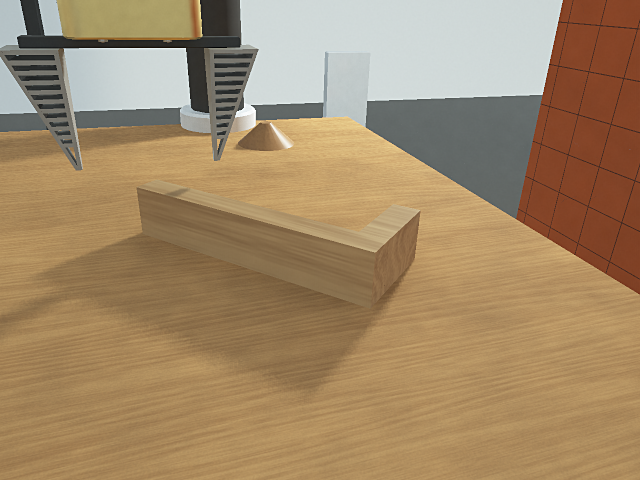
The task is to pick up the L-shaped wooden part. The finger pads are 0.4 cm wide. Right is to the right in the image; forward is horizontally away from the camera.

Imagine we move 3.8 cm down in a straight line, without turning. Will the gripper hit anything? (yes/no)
no
